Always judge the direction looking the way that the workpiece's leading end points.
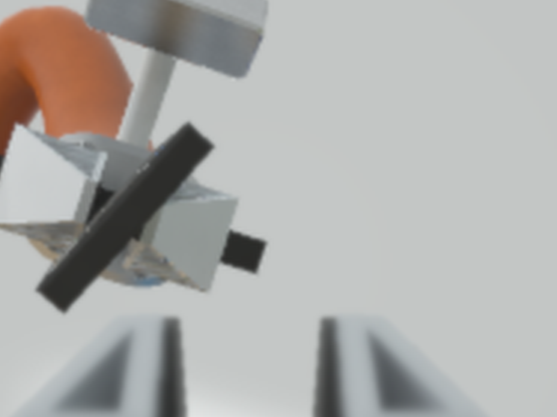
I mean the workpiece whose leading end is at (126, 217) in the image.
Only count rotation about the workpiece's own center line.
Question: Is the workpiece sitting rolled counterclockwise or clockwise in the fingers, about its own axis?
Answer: Counterclockwise
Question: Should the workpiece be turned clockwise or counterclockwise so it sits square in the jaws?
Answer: Clockwise
